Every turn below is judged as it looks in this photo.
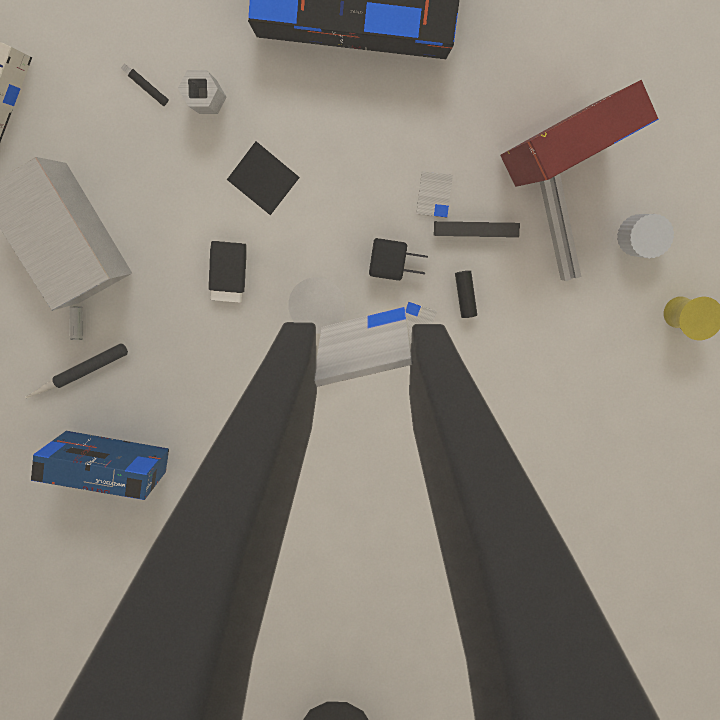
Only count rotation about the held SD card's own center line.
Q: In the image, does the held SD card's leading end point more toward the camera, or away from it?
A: Away
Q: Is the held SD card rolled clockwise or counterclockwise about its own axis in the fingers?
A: Counterclockwise
